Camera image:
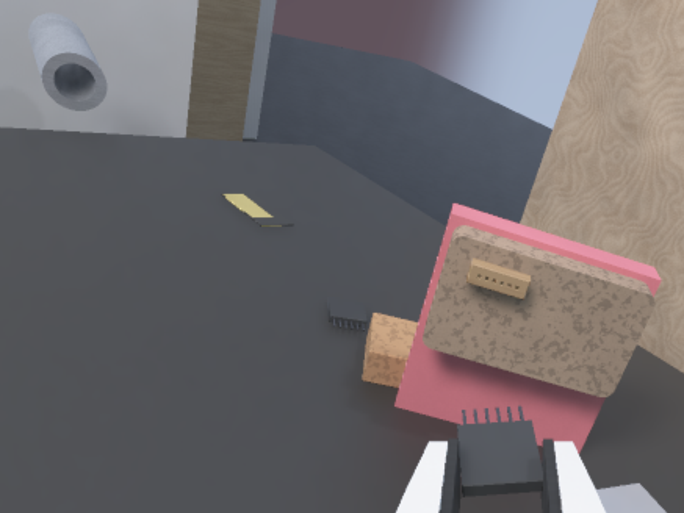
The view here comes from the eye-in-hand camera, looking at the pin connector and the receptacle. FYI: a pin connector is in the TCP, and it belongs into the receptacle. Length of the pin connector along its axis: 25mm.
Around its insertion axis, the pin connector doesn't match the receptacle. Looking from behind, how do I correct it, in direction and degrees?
Clockwise by 18°
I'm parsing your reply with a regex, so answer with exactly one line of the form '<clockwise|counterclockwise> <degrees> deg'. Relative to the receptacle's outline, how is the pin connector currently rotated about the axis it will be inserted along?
counterclockwise 18 deg
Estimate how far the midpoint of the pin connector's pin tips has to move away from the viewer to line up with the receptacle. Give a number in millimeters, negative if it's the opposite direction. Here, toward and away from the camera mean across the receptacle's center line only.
-0.6
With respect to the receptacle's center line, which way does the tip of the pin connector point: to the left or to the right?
Left
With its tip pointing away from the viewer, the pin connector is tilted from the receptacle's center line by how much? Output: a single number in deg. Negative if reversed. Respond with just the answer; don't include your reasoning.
-7
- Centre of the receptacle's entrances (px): [498, 282]
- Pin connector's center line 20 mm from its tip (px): [501, 472]
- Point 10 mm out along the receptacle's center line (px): [498, 294]
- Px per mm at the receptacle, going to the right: 3.1
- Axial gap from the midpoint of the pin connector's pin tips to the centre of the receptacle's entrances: 74.2 mm
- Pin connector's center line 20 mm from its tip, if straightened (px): [490, 463]
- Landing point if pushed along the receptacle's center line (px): [494, 283]
